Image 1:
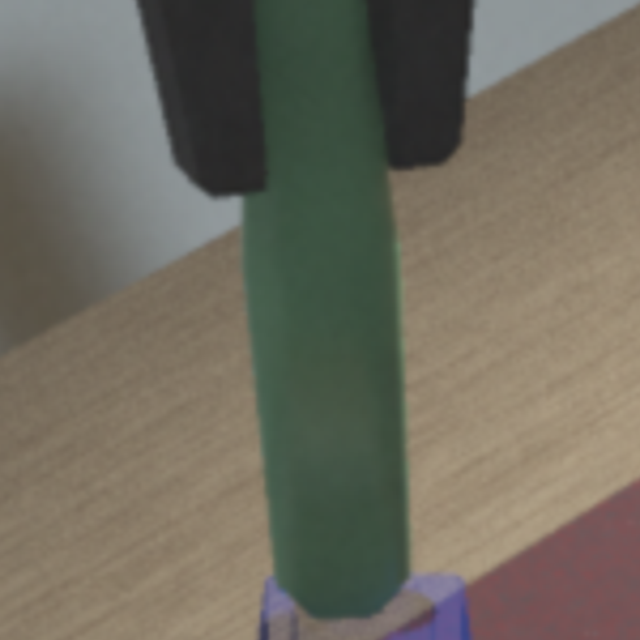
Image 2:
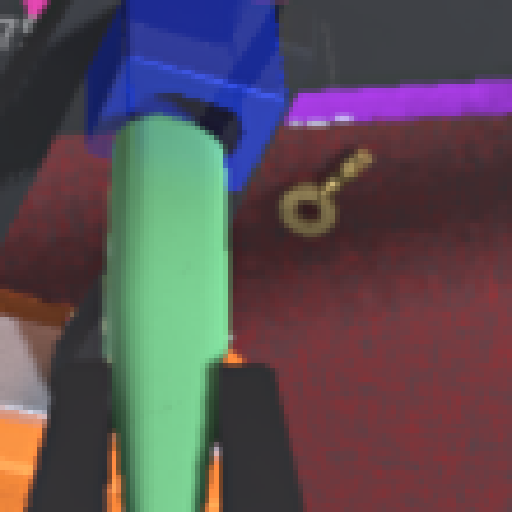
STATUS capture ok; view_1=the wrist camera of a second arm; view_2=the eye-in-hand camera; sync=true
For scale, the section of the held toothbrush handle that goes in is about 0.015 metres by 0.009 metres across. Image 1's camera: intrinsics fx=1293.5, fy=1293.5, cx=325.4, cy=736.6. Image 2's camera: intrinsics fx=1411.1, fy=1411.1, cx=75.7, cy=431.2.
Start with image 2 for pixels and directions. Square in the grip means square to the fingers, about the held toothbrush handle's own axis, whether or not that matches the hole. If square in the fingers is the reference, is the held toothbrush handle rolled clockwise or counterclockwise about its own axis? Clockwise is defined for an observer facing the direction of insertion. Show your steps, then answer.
Across its leading end, its midline runs from (137, 125) to (200, 142)
Square in the fingers, that would run from (135, 134) to (202, 134)
So it's rolled about 18° clockwise
So: Clockwise
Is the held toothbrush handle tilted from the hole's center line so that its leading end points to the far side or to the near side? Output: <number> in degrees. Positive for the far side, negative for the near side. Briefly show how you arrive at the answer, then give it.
If it were straight, the held toothbrush handle would be seen about 39° from end-on
It's seen about 37° from end-on
Its rear end leans 39 - 37 = 2° to the near side, so its leading end points to the far side
So: +2
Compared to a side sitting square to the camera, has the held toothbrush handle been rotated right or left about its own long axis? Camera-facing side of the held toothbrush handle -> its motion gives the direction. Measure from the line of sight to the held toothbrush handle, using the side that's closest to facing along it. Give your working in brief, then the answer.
Across its leading end, its midline runs from (137, 125) to (200, 142)
Square to the camera, that would run from (135, 134) to (202, 134)
So it's rolled about 18° right
So: Right
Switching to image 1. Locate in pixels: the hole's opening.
(364, 610)
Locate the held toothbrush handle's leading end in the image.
(345, 607)
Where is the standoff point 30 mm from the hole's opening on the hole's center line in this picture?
(364, 342)
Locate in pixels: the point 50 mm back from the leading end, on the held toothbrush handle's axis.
(310, 108)
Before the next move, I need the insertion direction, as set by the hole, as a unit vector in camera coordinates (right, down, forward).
[0.02, 0.81, 0.58]
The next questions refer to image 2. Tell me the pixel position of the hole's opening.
(185, 128)
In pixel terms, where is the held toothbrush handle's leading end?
(168, 134)
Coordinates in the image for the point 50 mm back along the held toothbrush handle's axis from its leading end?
(165, 414)
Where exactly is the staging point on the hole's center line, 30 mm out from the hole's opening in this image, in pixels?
(196, 287)
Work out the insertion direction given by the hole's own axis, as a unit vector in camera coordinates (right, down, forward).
[0.00, -0.78, 0.63]
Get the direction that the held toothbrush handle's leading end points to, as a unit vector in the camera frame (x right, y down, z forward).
[0.05, -0.76, 0.65]
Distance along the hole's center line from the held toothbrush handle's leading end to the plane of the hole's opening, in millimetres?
0.9 mm
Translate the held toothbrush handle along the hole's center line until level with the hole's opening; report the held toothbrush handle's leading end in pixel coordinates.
(168, 129)
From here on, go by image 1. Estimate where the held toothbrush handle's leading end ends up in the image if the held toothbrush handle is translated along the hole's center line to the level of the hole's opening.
(345, 614)
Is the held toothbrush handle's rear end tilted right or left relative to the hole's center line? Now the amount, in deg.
Left, 3°
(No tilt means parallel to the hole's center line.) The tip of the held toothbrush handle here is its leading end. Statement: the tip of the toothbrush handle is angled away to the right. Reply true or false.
true
